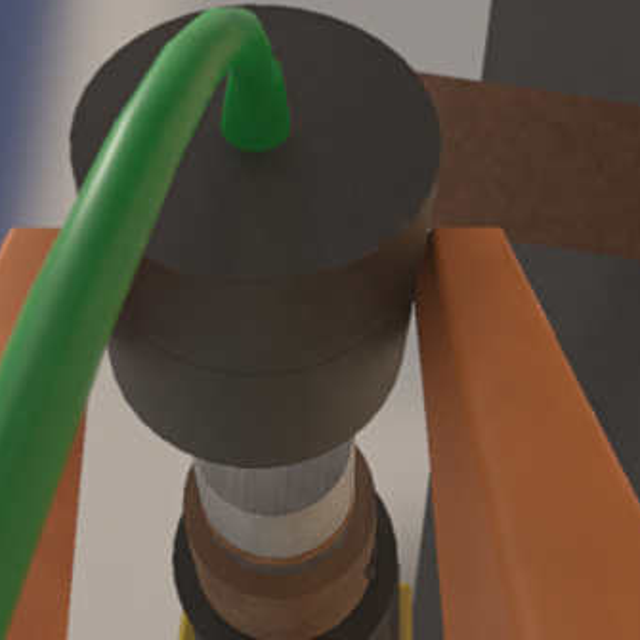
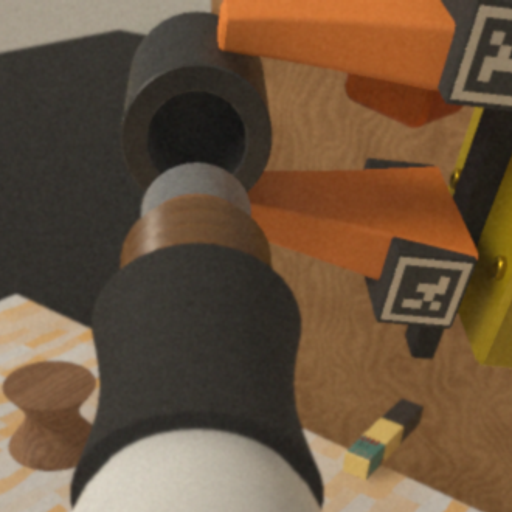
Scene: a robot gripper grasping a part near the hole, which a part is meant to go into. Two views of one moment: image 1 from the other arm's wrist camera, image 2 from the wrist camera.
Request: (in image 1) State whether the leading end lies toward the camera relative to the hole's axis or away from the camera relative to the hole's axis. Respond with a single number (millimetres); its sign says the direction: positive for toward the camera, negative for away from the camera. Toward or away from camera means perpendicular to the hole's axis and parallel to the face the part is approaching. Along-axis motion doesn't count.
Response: 0
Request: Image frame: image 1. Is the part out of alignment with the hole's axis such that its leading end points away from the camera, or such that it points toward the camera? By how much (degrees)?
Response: 1° away
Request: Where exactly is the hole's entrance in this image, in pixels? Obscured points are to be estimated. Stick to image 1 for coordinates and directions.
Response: [256, 326]
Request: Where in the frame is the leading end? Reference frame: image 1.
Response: [272, 437]
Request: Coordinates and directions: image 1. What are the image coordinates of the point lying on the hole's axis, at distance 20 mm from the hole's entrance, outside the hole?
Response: [256, 421]
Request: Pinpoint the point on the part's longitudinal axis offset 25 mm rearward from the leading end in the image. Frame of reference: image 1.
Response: [281, 526]
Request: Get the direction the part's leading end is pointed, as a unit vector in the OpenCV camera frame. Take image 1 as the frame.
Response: [-0.06, -0.72, -0.70]
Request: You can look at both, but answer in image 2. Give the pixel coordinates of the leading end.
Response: [196, 211]
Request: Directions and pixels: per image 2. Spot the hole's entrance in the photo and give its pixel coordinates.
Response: [196, 142]
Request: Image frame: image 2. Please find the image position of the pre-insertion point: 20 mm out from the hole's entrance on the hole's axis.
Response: [196, 191]
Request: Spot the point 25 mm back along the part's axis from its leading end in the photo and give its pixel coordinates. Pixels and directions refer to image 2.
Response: [196, 299]
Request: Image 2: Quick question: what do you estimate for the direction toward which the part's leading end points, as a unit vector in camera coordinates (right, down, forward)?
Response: [0.01, -0.74, 0.67]
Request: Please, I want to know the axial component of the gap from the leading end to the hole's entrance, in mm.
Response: 23
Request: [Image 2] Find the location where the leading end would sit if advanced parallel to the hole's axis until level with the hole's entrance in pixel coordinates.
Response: [196, 152]
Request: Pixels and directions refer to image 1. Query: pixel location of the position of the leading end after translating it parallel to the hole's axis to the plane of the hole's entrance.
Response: [275, 328]
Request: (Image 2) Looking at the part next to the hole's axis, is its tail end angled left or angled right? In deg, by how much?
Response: 0°
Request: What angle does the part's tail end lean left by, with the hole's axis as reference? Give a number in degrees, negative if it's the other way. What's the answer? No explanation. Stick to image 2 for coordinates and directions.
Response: 0
